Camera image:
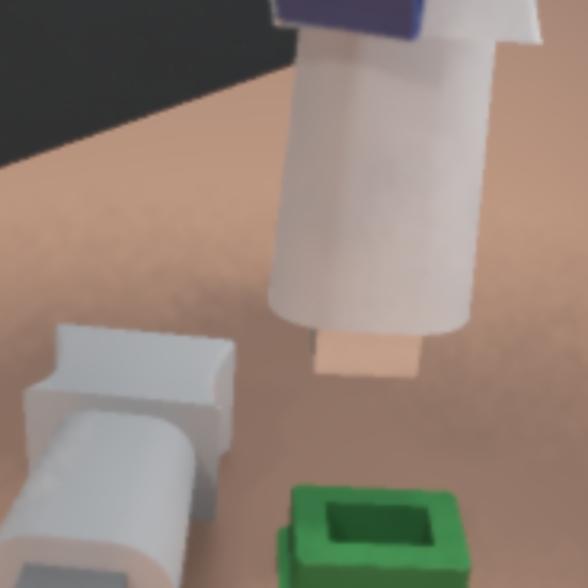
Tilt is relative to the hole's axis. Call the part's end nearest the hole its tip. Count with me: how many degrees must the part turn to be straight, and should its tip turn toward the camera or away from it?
4 degrees, away from the camera.
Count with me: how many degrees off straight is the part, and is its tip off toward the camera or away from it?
4 degrees, toward the camera.
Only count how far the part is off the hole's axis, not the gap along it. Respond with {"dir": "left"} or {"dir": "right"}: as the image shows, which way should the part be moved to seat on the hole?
{"dir": "right"}
